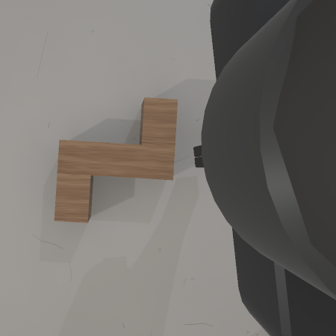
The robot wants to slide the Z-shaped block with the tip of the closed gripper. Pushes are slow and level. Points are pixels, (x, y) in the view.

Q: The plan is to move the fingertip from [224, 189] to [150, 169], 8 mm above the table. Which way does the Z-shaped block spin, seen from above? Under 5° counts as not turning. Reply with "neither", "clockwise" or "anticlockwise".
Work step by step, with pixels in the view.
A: In the view, it goes mostly left.
The center of mass is at [116, 160].
The push's line passes through the center of mass.
Pushing left, through the center of mass, slides it with almost no turn.
Answer: neither
